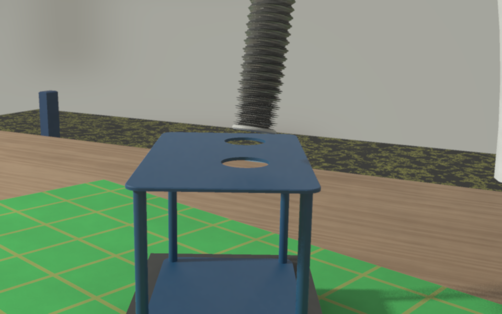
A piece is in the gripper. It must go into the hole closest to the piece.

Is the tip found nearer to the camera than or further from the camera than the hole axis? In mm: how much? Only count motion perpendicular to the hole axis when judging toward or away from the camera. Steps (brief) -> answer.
Tip at [254, 131], hole at [245, 162]
Gap along the axis ≈ 14.1 mm
Pushed straight in, it lands at [253, 163]
Its miss has a component of 1.2 px nearer to the camera
Scale that way ≈ 0.51 px/mm
Offset = 1.2 / 0.51 = 2.4 mm
So: nearer, 2.4 mm

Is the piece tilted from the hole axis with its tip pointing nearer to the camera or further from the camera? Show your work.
If it were straight, the piece would be seen about 80° from end-on
It's seen about 91° from end-on
Its tail end leans 91 - 80 = 11° further from the camera, so its tip points nearer to the camera
So: nearer

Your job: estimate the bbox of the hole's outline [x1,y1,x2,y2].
[221, 157, 269, 167]

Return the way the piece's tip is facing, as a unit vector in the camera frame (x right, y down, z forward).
[-0.14, 0.99, 0.04]

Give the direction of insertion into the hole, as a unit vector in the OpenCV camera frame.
[-0.02, 0.98, 0.22]

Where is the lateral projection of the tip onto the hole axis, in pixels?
[245, 130]

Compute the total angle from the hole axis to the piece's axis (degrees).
13°
